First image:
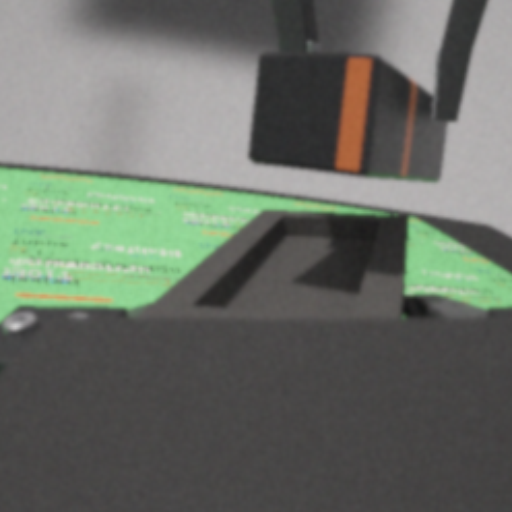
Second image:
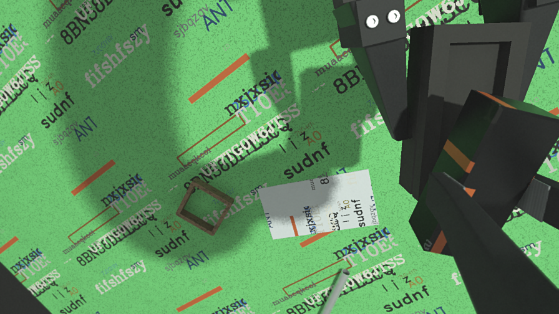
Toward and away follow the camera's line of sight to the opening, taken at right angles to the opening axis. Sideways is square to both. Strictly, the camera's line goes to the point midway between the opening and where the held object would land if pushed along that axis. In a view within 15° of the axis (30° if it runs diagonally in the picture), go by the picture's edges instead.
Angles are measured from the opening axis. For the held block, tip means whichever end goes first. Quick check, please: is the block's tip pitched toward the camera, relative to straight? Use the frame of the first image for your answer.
Yes

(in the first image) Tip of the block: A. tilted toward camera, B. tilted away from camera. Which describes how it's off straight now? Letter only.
A

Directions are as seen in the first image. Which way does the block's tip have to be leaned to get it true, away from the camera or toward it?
Away

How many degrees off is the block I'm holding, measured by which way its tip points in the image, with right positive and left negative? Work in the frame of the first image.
-6.1°

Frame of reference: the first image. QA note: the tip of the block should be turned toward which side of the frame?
Right

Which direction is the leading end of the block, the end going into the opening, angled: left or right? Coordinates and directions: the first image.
left

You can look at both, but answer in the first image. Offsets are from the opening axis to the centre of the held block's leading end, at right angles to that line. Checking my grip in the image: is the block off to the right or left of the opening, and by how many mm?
Right, 11 mm

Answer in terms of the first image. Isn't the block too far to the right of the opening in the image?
Yes

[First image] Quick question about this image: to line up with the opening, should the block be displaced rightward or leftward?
It should be displaced leftward.

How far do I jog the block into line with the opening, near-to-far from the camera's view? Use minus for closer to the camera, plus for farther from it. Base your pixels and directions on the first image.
-15 mm
